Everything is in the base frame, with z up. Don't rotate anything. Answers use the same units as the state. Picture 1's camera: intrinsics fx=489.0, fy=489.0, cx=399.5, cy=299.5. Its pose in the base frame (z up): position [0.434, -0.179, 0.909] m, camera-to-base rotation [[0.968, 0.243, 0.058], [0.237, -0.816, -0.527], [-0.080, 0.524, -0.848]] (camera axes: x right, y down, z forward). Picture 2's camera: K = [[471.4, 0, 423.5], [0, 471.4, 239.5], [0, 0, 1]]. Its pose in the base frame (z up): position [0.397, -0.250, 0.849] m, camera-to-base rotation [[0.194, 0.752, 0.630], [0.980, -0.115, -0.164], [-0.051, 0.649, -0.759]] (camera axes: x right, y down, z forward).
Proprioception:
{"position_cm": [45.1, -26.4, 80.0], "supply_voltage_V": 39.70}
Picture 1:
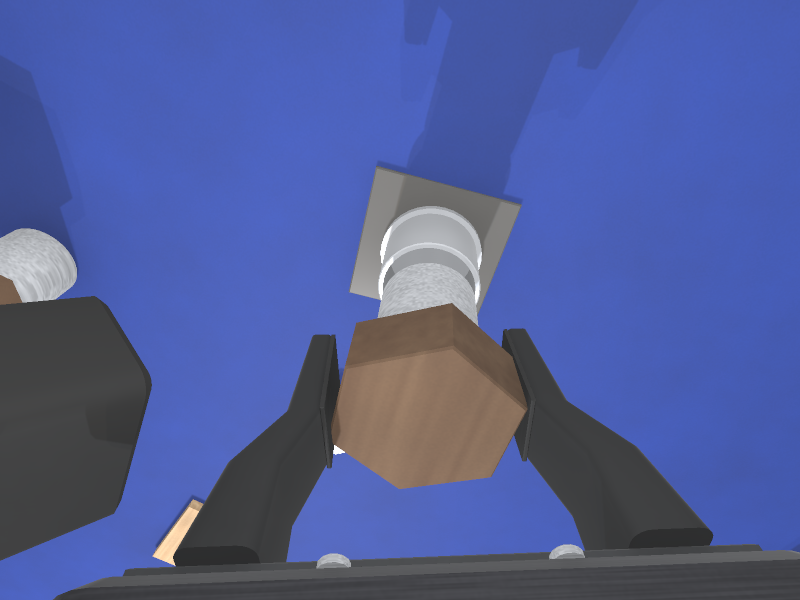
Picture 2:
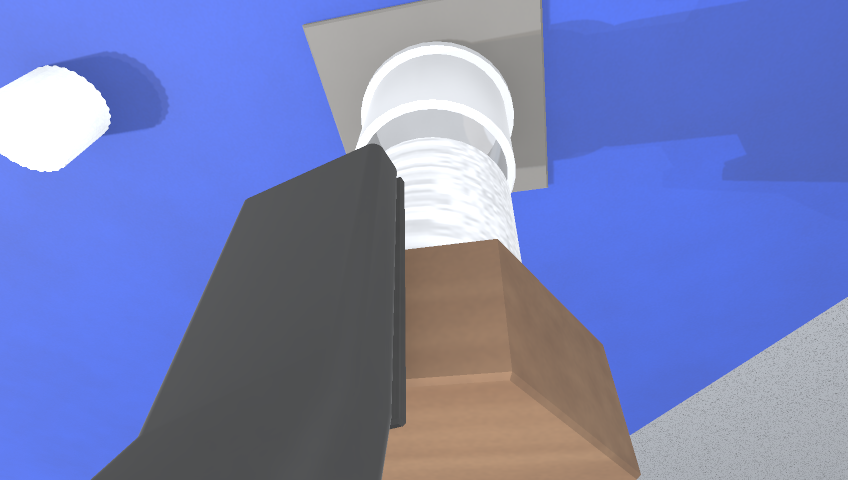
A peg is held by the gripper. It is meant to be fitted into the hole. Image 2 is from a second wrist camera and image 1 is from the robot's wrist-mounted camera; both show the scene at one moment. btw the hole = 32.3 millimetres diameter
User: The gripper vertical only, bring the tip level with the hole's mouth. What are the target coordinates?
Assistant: [45.1, -26.4, 79.1]

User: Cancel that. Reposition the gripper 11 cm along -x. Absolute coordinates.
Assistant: [34.1, -26.4, 80.0]
